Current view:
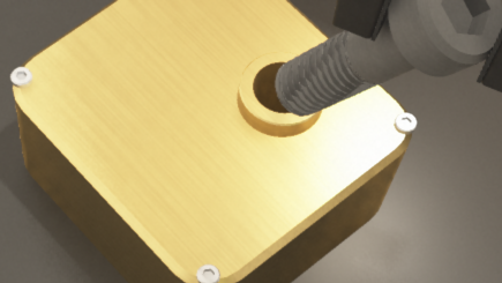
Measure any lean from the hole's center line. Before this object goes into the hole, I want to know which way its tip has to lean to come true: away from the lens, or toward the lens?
Toward the lens
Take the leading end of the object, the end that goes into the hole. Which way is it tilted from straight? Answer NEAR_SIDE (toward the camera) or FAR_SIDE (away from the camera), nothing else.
FAR_SIDE
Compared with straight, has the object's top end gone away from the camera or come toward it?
Toward
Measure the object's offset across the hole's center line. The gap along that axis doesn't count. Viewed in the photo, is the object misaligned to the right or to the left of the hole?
Right
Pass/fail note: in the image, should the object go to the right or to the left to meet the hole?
To the left
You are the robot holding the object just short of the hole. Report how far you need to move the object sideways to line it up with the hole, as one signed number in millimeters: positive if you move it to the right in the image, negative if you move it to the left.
-4.0 mm
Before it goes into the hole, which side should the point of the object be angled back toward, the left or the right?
It should be angled back toward the right.
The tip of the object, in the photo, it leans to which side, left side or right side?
left
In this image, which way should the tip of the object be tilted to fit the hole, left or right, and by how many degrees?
Right, 30 degrees
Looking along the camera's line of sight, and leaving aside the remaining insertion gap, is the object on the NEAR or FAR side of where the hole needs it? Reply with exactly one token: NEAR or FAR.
NEAR
